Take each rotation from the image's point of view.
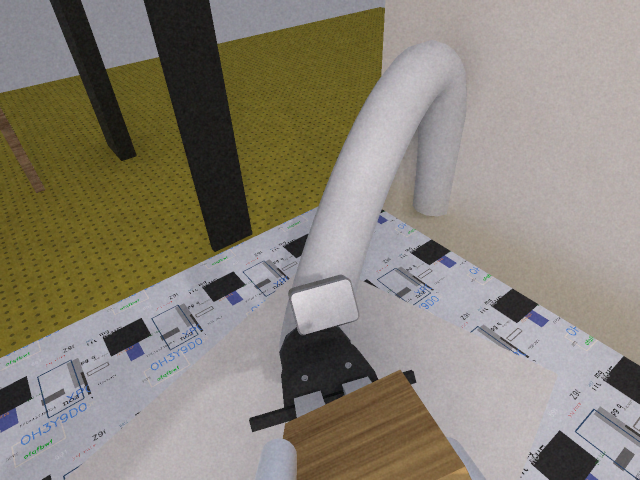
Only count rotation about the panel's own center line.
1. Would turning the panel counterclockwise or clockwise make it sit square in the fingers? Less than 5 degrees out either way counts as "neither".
Clockwise
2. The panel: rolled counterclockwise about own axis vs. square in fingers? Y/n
Yes
